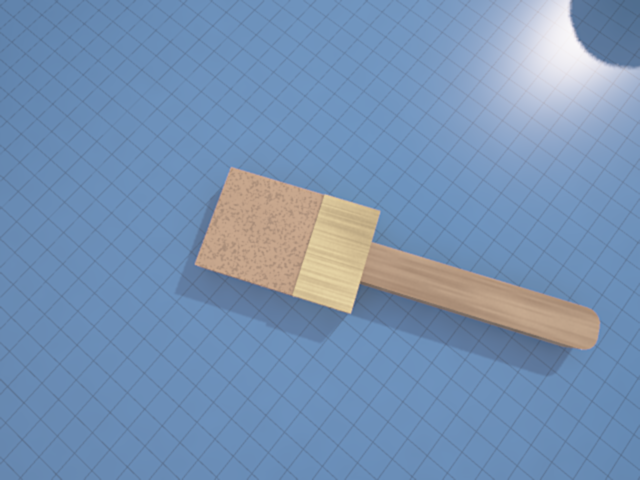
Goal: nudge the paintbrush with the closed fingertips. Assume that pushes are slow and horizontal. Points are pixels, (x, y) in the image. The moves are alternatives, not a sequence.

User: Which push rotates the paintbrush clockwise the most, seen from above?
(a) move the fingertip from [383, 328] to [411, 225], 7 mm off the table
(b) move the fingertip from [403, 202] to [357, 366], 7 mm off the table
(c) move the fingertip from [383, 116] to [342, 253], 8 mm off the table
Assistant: (b)

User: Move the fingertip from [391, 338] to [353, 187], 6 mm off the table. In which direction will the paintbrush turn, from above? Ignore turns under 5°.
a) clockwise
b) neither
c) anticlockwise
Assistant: c

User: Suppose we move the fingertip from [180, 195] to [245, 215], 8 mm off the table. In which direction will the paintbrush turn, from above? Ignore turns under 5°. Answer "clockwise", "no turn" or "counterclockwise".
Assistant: no turn

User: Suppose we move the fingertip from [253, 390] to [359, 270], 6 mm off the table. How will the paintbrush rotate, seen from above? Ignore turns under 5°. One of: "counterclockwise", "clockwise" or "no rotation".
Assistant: no rotation

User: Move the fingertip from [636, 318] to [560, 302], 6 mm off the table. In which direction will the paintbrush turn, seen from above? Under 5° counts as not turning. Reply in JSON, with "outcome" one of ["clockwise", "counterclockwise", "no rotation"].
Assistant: {"outcome": "no rotation"}
